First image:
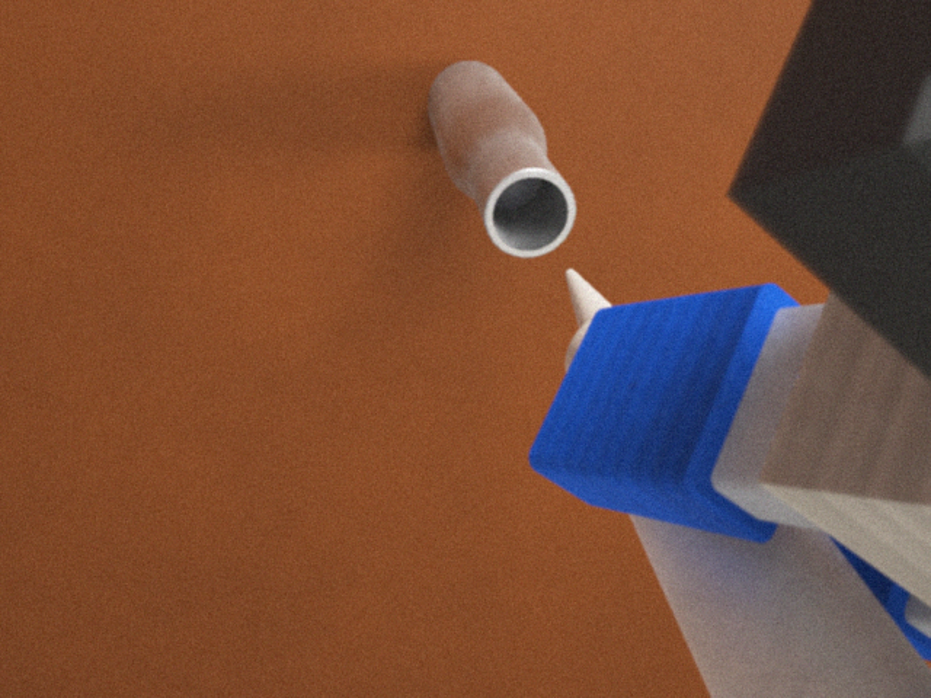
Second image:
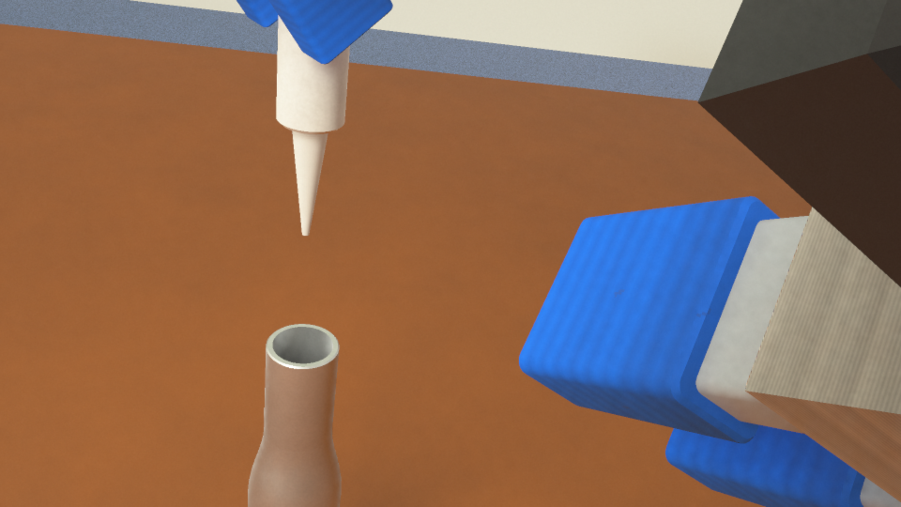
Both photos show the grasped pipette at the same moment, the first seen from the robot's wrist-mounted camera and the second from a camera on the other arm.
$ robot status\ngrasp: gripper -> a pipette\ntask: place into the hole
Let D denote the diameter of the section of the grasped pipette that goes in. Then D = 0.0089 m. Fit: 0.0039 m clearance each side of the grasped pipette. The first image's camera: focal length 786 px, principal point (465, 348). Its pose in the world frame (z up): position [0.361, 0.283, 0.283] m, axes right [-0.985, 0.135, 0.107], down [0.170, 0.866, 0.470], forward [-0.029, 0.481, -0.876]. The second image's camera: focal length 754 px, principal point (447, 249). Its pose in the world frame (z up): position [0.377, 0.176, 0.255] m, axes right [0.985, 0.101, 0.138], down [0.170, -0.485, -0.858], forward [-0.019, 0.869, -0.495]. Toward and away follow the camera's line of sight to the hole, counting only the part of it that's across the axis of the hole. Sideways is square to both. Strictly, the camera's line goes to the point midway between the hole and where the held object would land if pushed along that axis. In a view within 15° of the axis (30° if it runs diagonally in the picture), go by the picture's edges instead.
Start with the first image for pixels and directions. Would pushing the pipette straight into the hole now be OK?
Yes. It's lined up and straight, so slide it straight in.

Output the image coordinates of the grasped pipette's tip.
(570, 273)

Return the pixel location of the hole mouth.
(530, 215)

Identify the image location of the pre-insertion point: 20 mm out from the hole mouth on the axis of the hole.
(548, 247)

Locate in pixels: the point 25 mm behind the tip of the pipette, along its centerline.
(608, 338)

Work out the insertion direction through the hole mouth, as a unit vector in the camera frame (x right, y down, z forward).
[-0.11, -0.47, 0.88]

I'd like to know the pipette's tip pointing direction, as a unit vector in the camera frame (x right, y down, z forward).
[-0.11, -0.47, 0.88]

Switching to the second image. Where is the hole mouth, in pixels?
(303, 344)

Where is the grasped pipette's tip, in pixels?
(305, 234)

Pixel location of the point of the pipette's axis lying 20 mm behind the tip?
(308, 162)

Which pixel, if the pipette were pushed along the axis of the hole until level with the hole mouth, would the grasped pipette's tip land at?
(299, 346)

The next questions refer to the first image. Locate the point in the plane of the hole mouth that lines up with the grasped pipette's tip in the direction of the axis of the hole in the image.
(532, 209)

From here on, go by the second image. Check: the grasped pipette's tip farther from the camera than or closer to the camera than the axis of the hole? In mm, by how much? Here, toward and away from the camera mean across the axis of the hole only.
1.0 mm closer

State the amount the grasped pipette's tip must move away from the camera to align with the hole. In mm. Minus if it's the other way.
+1.0

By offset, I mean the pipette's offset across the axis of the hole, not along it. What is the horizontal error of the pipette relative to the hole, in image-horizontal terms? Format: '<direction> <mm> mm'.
left 0.9 mm
